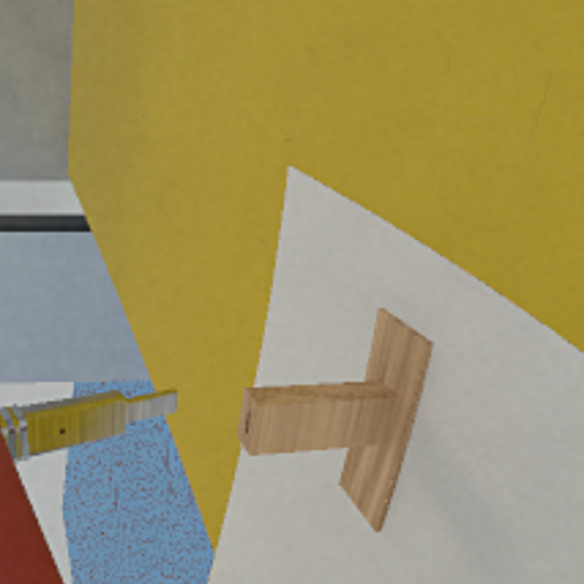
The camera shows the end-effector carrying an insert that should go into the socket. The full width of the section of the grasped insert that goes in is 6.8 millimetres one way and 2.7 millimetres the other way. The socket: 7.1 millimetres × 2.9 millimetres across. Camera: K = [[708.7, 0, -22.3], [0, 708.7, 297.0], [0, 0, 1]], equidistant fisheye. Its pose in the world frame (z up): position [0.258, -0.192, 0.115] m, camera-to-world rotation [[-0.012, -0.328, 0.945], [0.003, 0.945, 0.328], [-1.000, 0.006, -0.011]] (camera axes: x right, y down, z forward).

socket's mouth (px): [247, 421]
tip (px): [175, 400]
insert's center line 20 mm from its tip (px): [106, 415]
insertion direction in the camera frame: [1.00, -0.01, 0.01]
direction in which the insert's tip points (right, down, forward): [0.97, -0.14, 0.20]
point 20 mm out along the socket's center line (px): [181, 424]
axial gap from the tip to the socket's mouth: 24.5 mm
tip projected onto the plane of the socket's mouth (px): [259, 396]
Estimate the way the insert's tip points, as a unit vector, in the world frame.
[0.23, -0.07, -0.97]
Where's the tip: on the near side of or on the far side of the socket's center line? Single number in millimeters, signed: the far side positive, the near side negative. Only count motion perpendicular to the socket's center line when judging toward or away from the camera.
-9.6
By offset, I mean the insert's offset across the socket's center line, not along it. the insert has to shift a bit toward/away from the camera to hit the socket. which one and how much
away, 9.6 mm
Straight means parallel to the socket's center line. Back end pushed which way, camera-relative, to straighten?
Away from the camera.
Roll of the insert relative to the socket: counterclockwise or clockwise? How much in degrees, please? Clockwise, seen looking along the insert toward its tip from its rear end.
Hard to tell from this view: somewhere between 25° clockwise and 25° counterclockwise. A closer look or another angle would help.
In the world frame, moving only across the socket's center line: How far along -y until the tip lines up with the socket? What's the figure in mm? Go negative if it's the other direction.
-10.6
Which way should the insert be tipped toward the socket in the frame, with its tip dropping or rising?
dropping
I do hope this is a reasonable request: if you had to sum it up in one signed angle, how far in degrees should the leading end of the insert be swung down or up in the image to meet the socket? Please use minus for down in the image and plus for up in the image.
-10°
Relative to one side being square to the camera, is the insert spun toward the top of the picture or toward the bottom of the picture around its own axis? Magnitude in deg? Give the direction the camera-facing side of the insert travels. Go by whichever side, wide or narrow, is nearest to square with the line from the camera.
Can't tell exactly from this view: somewhere between 16° down and 65° down. I'd look again from closer, or from another side.
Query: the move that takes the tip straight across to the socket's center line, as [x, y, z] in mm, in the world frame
[5.2, 10.6, 0.0]
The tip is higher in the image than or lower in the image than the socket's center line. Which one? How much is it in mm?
higher, 6.8 mm
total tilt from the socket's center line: 14°
